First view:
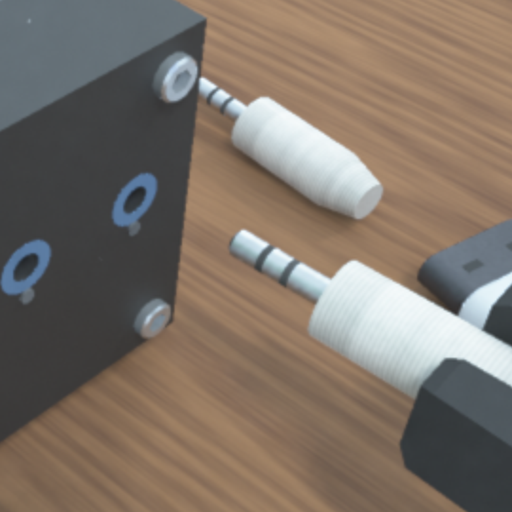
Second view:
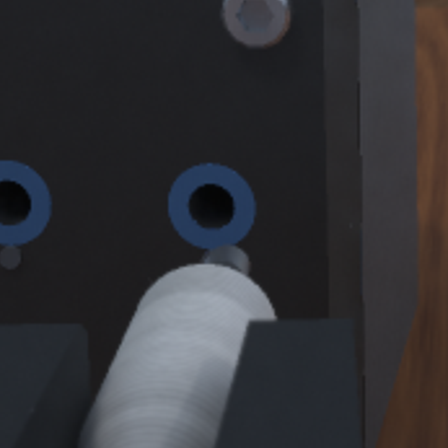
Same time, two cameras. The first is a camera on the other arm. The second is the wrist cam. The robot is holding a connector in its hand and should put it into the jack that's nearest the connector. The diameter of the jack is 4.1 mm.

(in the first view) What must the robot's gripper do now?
Tilt the connector's rear end 5° down in the image and 4° towards the camera, pivoting on its tip. Move the connector 3.1 mm down in the image and 3.2 mm towards the camera. Then push it straight in.
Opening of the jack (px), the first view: (134, 200)
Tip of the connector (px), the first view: (234, 240)
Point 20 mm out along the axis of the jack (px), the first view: (254, 287)
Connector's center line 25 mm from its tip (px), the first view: (420, 349)
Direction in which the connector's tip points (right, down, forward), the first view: [-0.71, -0.47, 0.53]
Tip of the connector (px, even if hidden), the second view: (228, 264)
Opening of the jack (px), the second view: (211, 206)
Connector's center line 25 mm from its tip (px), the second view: (183, 400)
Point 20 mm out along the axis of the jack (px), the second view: (148, 288)
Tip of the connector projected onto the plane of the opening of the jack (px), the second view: (262, 213)
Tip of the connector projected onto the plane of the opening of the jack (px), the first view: (159, 187)

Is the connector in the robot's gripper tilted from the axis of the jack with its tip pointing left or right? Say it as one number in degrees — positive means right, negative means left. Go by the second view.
-6

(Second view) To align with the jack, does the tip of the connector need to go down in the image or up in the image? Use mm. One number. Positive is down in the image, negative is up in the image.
-0.5
